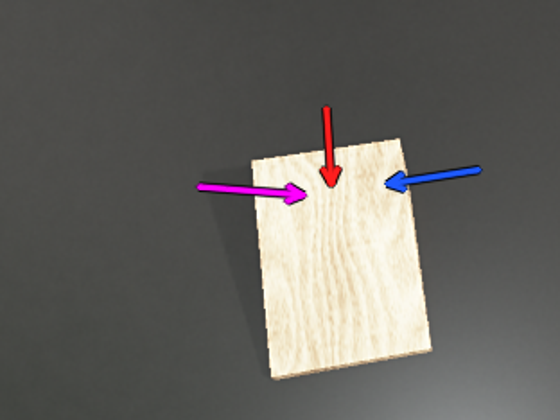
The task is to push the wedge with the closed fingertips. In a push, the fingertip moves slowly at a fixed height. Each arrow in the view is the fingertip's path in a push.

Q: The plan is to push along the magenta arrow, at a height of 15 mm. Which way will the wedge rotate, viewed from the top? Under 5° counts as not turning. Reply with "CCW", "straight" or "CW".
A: CW
